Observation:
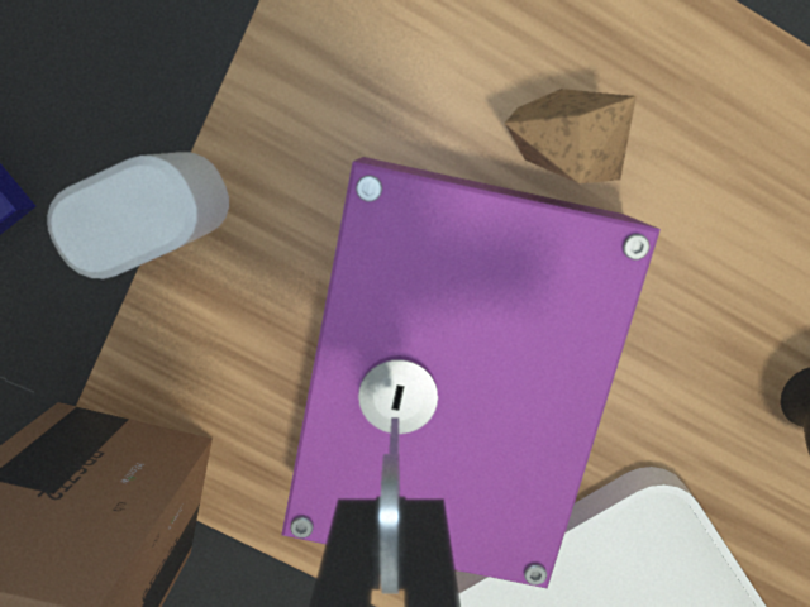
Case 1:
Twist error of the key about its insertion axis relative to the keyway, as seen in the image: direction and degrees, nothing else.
counterclockwise 12°
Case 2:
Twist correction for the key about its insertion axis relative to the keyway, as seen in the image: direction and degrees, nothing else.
clockwise 12°
